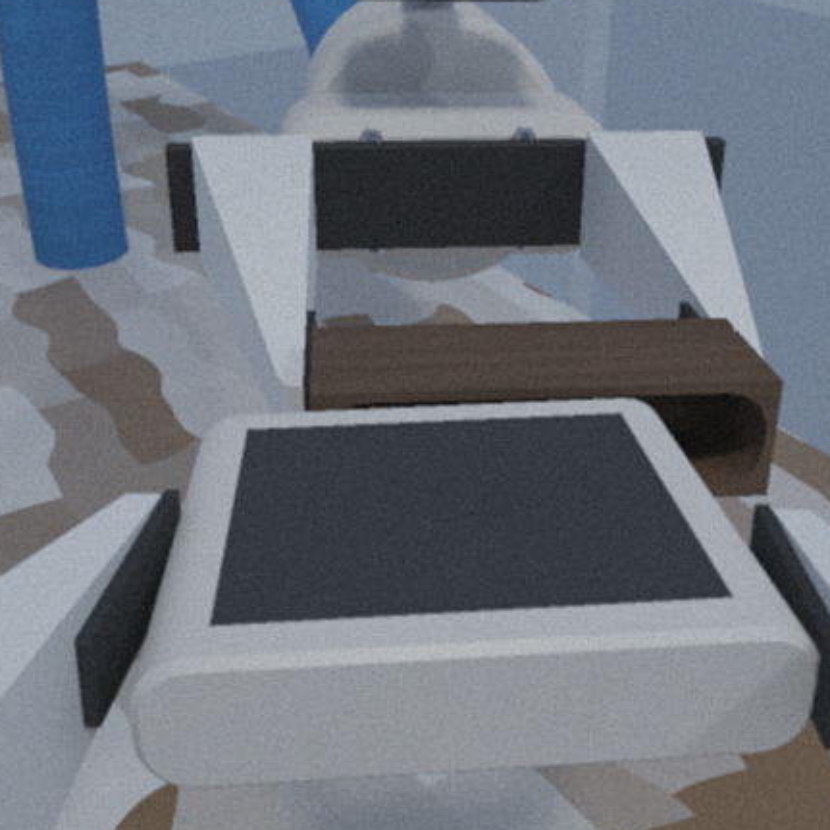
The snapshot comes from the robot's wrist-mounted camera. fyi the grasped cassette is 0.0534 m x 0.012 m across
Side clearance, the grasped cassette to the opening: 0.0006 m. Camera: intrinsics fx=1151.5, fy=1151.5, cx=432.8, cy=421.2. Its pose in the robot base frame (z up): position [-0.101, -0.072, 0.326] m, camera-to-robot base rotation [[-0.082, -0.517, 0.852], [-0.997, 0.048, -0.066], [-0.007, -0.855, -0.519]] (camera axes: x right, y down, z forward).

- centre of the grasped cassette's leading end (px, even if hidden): (433, 452)
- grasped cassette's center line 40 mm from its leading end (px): (469, 642)
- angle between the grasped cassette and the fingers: 6°
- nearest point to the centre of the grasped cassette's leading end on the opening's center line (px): (554, 467)
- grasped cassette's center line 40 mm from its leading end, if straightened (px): (471, 663)
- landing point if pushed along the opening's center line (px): (429, 432)
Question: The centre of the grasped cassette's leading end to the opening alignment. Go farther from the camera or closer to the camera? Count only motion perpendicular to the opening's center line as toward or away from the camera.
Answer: farther
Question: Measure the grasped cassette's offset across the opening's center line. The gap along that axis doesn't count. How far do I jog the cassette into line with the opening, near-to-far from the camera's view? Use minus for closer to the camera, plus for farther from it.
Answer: +6.3 mm
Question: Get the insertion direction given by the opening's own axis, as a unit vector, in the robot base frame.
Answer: [0.99, 0.00, -0.10]
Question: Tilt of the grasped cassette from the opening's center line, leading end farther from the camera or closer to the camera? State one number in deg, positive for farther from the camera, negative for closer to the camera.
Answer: 3
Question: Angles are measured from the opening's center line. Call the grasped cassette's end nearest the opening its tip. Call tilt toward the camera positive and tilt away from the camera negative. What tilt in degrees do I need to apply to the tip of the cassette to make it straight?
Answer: +3°
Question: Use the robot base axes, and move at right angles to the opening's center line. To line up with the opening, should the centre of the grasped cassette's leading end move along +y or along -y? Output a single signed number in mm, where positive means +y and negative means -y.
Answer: -14.4
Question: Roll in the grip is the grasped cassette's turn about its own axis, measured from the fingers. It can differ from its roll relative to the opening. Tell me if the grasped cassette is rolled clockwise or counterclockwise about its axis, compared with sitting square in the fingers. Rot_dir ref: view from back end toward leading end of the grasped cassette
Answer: counterclockwise
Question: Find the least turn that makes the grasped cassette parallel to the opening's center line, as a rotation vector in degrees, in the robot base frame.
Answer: [0, -3, 0]
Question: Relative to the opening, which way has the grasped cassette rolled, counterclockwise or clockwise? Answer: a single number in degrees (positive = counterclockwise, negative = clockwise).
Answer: 1
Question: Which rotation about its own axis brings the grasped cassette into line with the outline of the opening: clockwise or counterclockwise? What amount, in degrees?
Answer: clockwise, 1°
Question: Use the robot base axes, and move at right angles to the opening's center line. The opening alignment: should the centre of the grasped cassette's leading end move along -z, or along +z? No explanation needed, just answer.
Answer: -z
